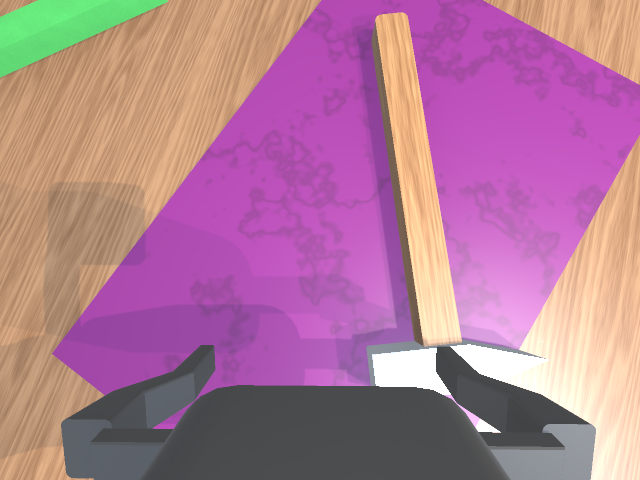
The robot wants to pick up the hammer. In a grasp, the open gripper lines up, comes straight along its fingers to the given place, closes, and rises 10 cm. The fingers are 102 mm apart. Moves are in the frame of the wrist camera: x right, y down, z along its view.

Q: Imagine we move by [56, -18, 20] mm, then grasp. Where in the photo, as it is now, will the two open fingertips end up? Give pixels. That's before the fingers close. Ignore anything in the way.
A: [333, 309] and [527, 309]

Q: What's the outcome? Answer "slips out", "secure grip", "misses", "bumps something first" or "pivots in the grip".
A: secure grip

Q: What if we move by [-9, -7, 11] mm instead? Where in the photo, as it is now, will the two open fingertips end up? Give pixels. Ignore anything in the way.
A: [203, 336] and [409, 338]

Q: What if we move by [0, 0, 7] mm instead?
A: [220, 352] and [430, 353]

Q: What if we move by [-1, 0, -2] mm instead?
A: [211, 359] and [435, 361]
